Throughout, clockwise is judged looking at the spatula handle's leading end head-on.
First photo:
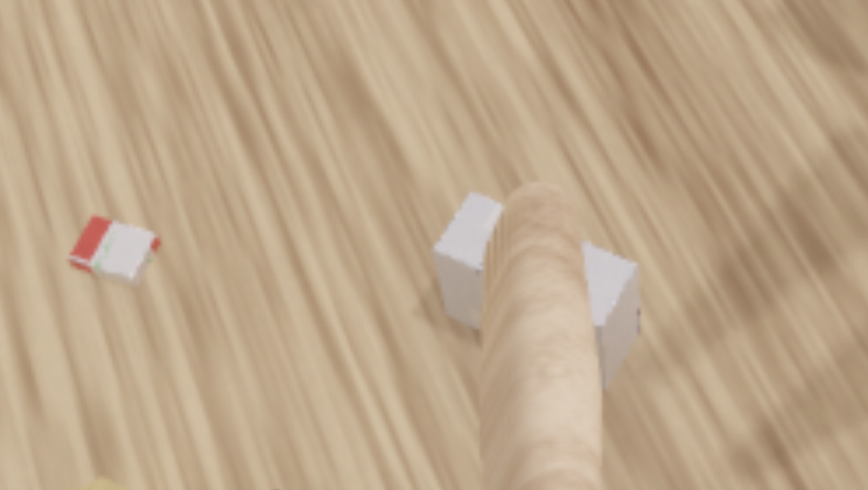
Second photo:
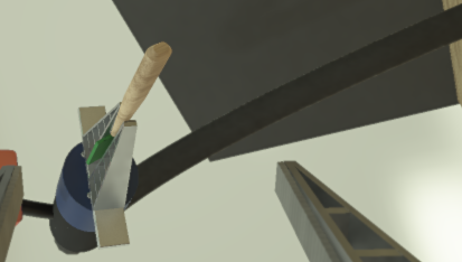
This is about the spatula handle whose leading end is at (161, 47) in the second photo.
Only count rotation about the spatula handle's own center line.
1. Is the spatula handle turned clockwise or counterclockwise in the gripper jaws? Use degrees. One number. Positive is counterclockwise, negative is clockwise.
24.3
